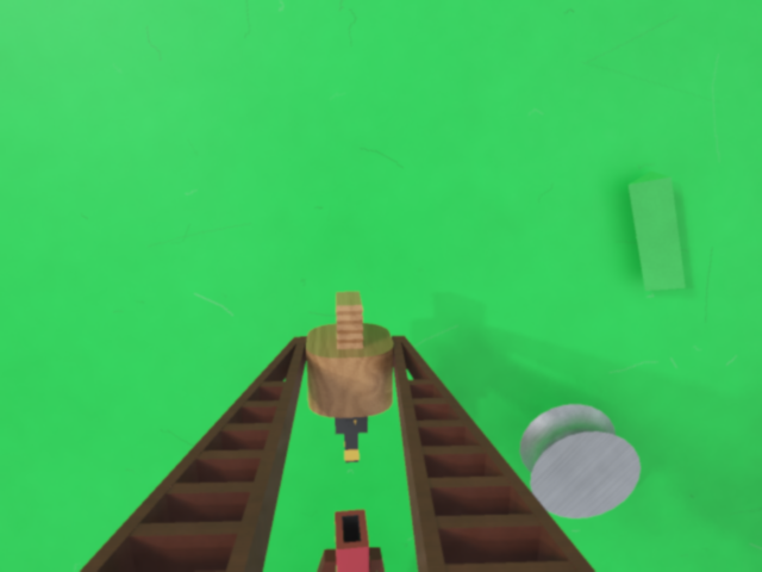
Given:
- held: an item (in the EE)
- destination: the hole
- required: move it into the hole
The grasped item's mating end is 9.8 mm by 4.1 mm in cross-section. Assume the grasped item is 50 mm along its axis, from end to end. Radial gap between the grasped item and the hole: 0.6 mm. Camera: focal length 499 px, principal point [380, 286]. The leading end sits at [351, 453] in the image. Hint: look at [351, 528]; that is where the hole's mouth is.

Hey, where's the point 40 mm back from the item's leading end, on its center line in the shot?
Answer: [349, 330]
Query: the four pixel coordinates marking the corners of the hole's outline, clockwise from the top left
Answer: [342, 516], [358, 515], [360, 541], [343, 542]
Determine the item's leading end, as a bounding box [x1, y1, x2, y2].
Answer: [344, 444, 358, 462]
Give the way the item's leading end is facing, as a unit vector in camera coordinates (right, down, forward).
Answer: [0.00, 0.97, 0.26]
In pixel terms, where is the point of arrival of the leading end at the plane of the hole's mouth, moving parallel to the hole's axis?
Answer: [352, 529]
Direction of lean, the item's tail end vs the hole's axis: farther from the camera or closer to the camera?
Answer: farther
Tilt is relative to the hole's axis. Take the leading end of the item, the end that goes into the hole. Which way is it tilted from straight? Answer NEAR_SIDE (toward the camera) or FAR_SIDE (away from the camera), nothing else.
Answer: NEAR_SIDE
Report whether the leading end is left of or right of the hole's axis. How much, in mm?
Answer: 0 mm
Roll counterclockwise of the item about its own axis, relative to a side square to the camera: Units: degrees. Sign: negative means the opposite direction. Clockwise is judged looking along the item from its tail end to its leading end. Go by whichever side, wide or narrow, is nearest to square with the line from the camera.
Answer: +2
